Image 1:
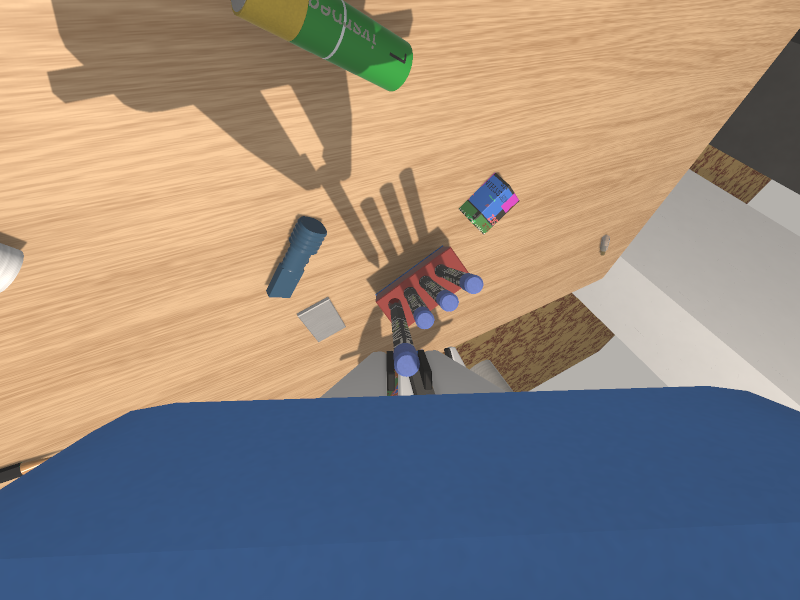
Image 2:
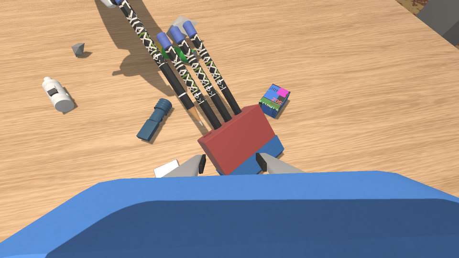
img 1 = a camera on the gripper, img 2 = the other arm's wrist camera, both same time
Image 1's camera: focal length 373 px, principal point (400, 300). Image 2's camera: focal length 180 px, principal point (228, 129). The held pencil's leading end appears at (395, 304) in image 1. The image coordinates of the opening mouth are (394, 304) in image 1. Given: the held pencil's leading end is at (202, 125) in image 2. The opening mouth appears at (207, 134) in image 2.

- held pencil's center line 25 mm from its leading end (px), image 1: (396, 309)
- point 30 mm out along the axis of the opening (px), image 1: (396, 311)
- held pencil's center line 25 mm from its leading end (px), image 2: (188, 104)
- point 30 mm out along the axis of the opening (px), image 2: (191, 110)
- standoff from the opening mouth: 11 mm
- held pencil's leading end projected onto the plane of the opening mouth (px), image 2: (208, 134)
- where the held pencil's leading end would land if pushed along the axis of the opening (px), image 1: (395, 301)
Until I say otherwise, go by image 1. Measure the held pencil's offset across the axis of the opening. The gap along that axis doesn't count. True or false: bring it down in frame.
True
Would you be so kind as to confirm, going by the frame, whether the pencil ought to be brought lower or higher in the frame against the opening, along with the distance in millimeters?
Lower, 2 mm
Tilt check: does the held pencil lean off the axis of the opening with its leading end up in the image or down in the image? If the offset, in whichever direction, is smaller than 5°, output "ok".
ok
